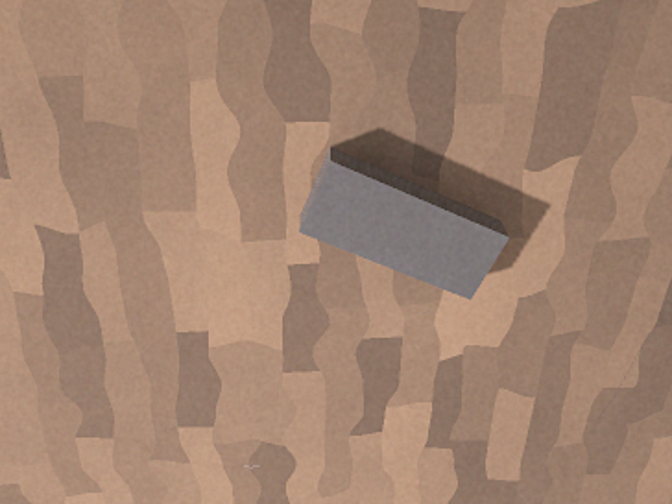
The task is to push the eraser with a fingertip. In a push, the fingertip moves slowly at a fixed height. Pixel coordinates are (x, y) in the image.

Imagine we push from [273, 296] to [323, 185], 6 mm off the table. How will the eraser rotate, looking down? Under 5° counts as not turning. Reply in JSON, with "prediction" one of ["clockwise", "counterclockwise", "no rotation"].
{"prediction": "clockwise"}
